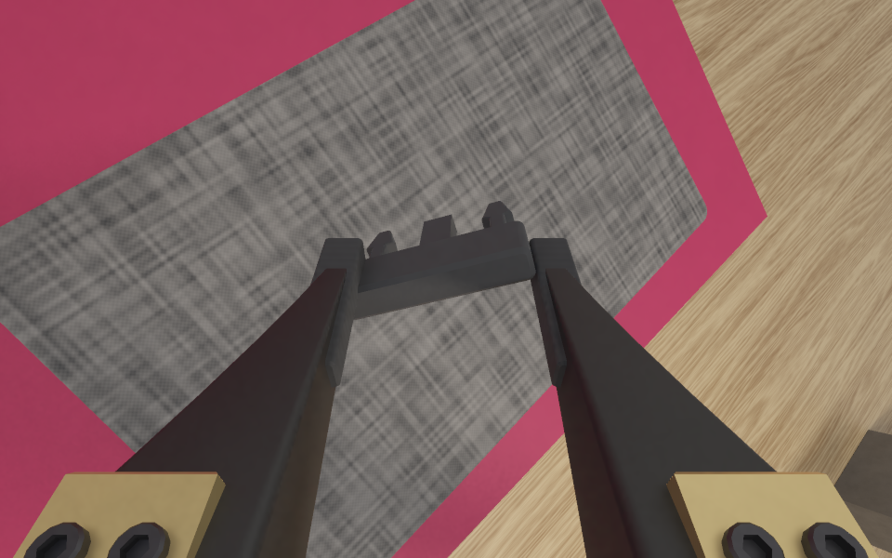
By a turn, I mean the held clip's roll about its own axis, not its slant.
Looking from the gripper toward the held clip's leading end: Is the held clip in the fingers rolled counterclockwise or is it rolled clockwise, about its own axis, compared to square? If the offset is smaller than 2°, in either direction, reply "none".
counterclockwise
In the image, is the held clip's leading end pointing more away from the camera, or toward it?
away
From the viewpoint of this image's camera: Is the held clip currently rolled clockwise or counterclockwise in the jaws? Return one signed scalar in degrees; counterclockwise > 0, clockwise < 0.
+17
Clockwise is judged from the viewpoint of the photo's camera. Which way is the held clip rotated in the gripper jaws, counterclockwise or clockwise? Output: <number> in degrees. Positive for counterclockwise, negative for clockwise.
+17
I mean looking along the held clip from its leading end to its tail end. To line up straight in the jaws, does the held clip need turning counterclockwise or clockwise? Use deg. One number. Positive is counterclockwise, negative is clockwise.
+17
